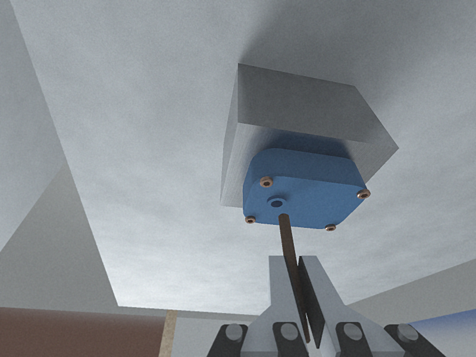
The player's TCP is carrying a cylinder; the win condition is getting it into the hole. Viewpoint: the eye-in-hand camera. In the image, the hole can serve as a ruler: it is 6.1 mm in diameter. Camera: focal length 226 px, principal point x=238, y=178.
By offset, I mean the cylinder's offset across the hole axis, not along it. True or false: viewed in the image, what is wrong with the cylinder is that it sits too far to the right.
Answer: True
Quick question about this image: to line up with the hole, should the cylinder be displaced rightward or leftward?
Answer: It should be displaced leftward.
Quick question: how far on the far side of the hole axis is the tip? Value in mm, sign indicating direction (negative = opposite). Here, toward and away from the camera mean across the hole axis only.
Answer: 1.2
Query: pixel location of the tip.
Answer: x=283, y=215
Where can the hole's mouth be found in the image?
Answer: x=276, y=204
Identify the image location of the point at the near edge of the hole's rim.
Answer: x=276, y=200
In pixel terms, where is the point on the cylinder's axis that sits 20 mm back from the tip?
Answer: x=289, y=254
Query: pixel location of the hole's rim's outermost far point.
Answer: x=277, y=207
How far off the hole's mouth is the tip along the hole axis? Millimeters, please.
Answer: 6.4 mm
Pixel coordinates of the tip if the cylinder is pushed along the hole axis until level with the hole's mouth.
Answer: x=281, y=204
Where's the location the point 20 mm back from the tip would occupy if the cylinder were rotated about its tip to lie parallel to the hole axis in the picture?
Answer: x=289, y=254
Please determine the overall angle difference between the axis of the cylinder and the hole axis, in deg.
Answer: 0 deg
